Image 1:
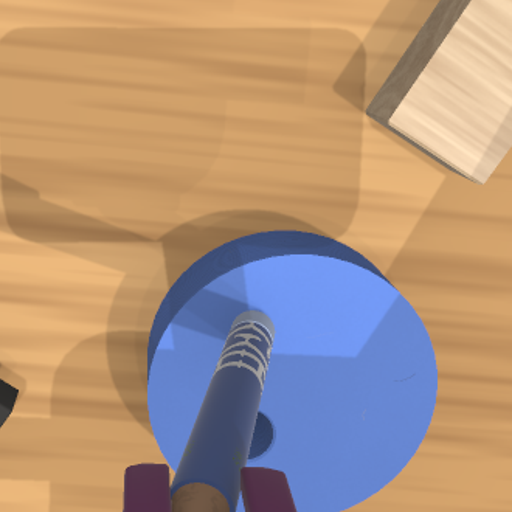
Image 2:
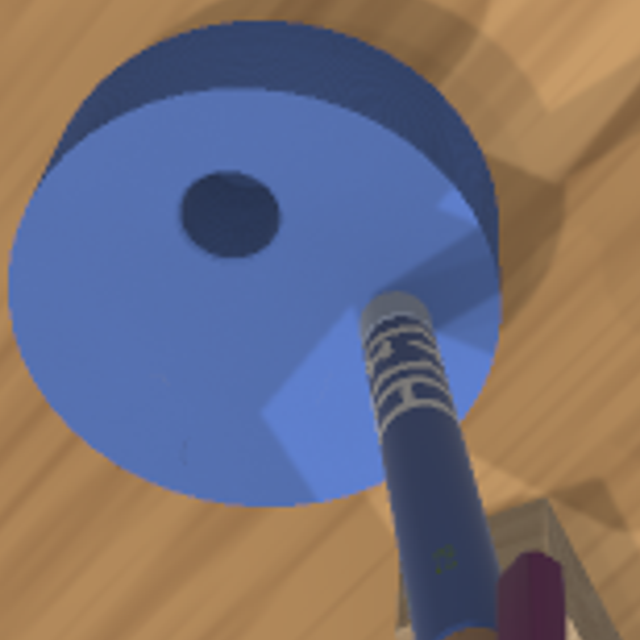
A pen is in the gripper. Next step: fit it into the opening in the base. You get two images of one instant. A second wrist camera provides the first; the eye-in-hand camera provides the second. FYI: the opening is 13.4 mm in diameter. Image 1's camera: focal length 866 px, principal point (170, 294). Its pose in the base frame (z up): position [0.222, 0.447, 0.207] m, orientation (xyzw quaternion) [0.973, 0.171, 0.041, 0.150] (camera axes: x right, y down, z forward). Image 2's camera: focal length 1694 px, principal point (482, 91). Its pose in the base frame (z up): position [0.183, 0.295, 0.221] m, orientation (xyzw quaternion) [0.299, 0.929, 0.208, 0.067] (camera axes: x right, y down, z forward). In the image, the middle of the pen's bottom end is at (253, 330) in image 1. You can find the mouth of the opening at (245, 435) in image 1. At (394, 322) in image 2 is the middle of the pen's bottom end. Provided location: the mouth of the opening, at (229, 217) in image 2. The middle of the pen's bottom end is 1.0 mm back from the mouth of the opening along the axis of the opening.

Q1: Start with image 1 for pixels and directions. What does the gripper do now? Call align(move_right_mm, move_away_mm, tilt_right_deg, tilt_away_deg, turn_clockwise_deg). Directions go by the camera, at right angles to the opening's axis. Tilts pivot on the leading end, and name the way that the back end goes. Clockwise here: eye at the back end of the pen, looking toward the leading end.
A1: align(-8.5, 25.6, 11, 5, 0)
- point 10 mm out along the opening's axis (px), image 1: (250, 456)
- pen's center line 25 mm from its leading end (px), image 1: (241, 369)
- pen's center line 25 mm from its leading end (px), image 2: (412, 403)
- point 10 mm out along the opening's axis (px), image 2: (219, 256)
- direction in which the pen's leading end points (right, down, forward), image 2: [-0.14, -0.27, 0.95]
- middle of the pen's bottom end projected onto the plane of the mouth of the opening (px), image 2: (394, 318)
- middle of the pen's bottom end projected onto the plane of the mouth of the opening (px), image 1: (252, 328)

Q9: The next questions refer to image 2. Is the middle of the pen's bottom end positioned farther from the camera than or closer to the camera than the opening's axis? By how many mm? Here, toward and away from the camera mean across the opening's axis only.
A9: 12 mm farther

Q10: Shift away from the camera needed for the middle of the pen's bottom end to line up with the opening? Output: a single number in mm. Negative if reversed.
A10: -12
